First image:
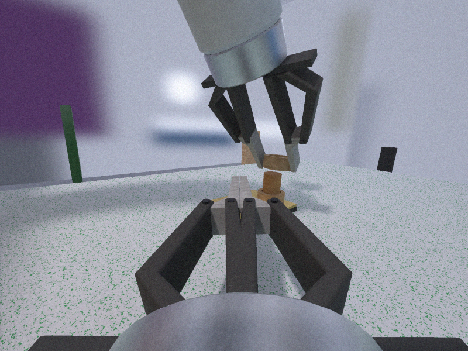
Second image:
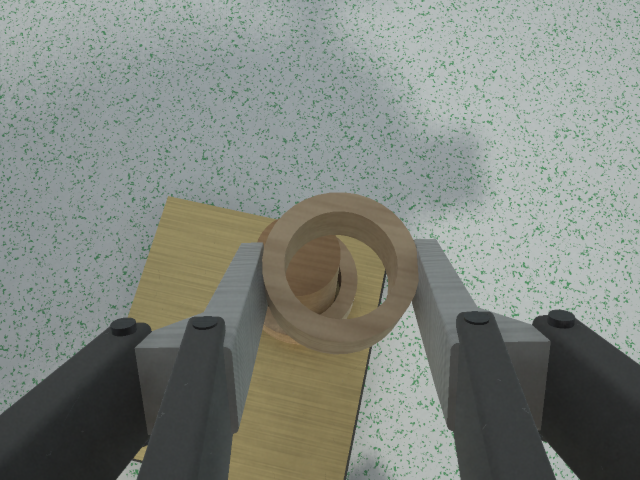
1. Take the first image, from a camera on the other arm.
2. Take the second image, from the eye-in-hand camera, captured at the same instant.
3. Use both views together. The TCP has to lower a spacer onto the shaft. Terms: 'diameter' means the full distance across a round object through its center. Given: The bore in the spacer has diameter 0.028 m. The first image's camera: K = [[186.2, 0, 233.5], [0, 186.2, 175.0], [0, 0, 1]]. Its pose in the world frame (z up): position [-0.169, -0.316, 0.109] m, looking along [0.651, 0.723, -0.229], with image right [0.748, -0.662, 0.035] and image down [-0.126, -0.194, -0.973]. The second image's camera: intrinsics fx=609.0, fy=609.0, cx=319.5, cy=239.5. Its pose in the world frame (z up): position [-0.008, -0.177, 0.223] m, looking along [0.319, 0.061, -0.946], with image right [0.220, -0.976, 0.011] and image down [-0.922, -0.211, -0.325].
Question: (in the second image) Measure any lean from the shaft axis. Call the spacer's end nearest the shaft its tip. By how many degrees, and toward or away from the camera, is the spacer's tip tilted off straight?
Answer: 2 degrees, toward the camera.
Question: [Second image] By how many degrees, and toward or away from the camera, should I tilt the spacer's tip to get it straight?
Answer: 2 degrees, away from the camera.
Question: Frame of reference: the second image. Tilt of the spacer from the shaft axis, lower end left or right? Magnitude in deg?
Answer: 2° left
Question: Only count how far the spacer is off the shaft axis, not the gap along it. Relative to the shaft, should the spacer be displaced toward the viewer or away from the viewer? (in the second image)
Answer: Away from the viewer
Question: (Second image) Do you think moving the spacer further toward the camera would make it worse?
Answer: Yes
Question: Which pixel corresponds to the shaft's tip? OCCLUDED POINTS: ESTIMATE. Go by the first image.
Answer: (272, 173)
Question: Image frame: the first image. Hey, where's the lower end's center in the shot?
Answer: (277, 168)
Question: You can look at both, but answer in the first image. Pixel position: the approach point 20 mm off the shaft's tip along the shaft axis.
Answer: (274, 159)
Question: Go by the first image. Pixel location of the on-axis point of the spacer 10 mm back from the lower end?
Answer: (278, 160)
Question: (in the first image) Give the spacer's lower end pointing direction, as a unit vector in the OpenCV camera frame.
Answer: [-0.08, 0.97, 0.22]
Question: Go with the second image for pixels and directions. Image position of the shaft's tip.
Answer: (297, 254)
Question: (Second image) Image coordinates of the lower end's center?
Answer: (336, 282)
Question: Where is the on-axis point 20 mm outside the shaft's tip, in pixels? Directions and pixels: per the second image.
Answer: (295, 230)
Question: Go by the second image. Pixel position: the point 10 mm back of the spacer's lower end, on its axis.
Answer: (339, 271)
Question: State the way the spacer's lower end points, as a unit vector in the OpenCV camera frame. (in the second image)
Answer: [-0.04, 0.36, 0.93]
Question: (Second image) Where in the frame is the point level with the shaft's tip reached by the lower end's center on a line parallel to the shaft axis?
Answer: (335, 292)
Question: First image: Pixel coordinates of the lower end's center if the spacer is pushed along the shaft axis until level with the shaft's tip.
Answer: (276, 175)
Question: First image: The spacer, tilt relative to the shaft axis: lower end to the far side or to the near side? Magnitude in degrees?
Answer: 1° to the near side
